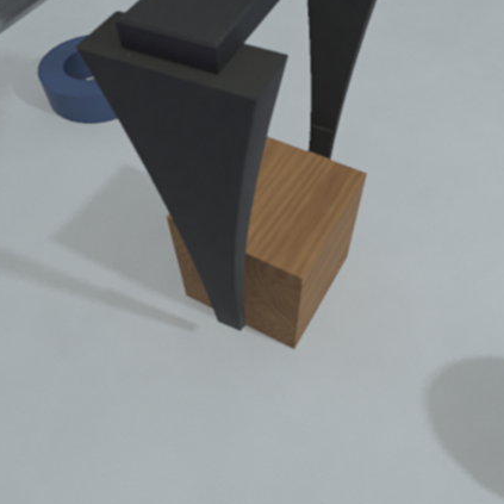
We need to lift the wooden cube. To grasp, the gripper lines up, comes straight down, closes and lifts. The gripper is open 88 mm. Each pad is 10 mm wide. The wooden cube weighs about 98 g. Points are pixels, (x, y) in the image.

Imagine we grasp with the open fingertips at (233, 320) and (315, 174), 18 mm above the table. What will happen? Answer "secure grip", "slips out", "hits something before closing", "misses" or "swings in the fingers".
secure grip
